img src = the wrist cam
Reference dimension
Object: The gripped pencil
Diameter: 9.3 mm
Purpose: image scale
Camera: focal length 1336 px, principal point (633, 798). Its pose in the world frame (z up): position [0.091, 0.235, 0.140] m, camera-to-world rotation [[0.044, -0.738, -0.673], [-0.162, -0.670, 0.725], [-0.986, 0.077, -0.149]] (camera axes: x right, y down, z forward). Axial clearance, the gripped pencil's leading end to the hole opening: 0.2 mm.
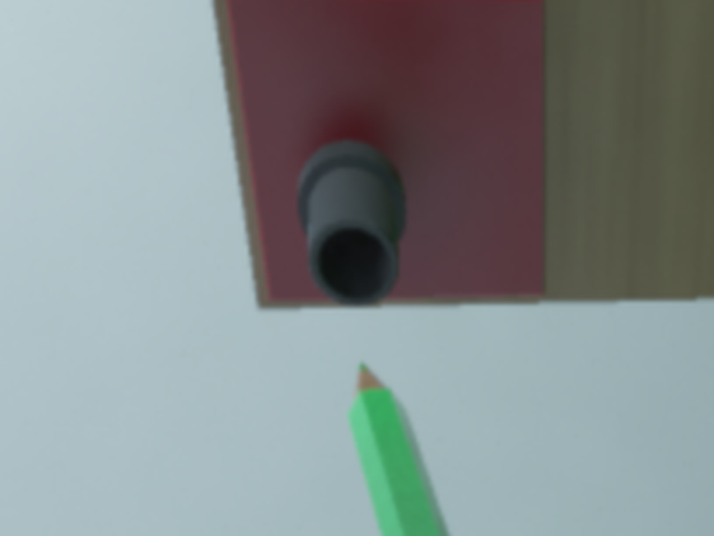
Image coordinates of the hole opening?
(354, 264)
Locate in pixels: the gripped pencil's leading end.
(362, 365)
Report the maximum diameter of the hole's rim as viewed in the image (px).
76 px
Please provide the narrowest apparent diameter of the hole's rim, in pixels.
70 px
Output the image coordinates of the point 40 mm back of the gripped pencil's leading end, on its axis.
(402, 493)
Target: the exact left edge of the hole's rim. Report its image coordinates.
(317, 262)
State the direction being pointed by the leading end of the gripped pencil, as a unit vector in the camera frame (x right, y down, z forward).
[-0.28, -0.68, 0.68]
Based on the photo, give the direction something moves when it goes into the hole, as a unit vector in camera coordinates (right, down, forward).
[-0.16, -0.67, 0.72]
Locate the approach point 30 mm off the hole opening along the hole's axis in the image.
(356, 345)
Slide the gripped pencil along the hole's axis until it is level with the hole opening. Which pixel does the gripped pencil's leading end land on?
(362, 365)
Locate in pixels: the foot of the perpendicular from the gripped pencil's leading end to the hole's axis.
(354, 264)
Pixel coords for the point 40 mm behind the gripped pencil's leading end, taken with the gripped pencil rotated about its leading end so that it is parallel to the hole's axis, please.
(366, 487)
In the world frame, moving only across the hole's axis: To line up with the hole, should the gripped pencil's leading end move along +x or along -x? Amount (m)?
+x, 0.0166 m
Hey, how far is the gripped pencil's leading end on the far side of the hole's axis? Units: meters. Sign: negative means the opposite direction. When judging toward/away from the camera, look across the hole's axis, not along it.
0.0166
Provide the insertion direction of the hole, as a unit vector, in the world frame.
[0.00, 1.00, 0.00]
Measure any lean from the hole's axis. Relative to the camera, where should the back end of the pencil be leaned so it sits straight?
Toward the camera
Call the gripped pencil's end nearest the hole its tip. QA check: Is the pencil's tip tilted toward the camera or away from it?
The tip is tilted 2° toward the camera.
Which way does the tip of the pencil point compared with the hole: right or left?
Left
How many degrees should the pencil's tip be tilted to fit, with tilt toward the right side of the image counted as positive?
7°
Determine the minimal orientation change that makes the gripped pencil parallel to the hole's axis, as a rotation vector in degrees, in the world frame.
[-7, 0, 2]
